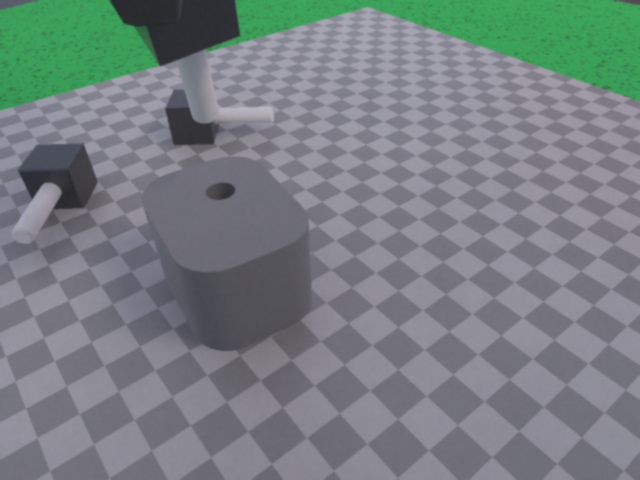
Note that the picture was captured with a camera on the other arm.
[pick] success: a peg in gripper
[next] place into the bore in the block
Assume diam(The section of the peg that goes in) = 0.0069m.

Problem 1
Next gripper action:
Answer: Tilt the peg's tail end 3.0 degrees right and 19.4 degrees away from the camera, pivoting on its bottom. Then guide it straight in.
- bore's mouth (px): (220, 191)
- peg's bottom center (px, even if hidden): (206, 115)
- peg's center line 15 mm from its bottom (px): (194, 69)
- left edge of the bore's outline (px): (205, 193)
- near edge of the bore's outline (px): (222, 199)
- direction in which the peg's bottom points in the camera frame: [-0.01, 0.49, 0.87]
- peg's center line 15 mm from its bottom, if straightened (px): (195, 57)
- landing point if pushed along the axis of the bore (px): (219, 191)
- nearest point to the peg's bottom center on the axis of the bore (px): (206, 115)
